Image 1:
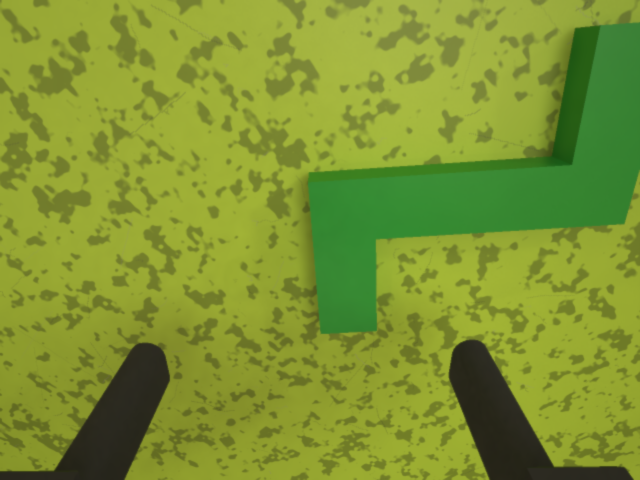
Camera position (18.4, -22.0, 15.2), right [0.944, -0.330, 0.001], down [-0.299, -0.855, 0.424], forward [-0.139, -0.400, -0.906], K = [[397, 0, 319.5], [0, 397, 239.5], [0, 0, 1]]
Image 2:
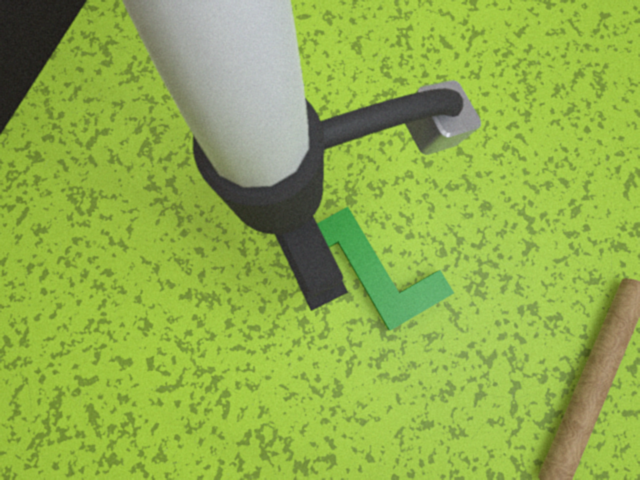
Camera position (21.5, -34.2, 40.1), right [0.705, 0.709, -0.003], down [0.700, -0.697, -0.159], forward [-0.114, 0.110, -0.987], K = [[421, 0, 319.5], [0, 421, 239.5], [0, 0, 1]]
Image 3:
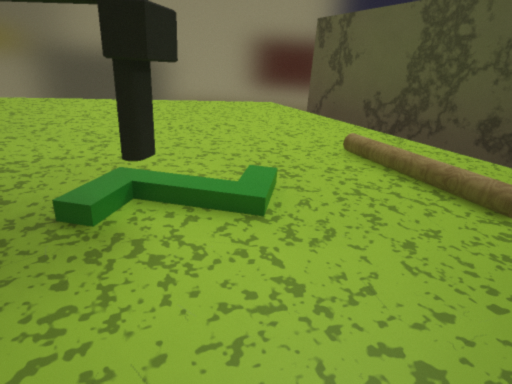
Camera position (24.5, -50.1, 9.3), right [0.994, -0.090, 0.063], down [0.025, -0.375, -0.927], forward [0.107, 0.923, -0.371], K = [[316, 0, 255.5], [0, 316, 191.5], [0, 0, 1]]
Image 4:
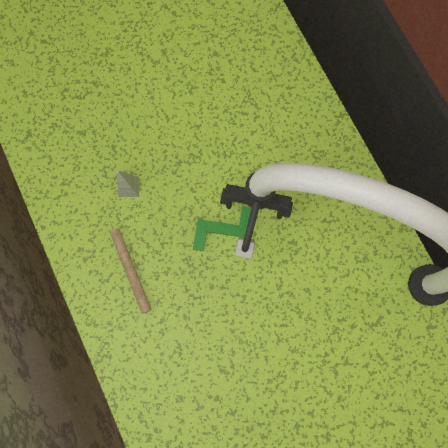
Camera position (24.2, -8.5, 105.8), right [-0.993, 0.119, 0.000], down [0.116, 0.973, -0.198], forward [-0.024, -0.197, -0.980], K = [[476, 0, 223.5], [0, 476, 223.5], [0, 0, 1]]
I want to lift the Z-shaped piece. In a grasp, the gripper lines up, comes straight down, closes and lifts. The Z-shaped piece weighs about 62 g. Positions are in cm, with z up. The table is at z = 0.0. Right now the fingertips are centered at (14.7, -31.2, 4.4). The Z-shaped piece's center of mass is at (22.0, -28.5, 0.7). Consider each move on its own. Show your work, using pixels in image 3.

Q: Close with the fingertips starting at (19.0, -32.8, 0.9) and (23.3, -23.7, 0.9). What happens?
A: Open fingertips: (126, 211) and (208, 167)
Their height above the table: 0.9 cm
Way in: clear.
The fingers overlap it by 0.5 cm from their tips.
Width at the pads: 2.5 cm
Once gripped, the pads press on it about 10° from head-on.
Weight: about 62 g
Center of mass: (186, 189), 0.9 cm horizontally from the middle of where it's gripped
The pads can hold that.
Answer: It's held firmly, and lifts cleanly.

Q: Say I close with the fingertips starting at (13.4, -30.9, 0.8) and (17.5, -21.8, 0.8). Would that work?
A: Open fingertips: (42, 199) and (144, 160)
Their height above the table: 0.8 cm
Way in: clear.
The fingers overlap it by 0.6 cm from their tips.
They only catch its edge, so the first finger pushes it aside.
Answer: No
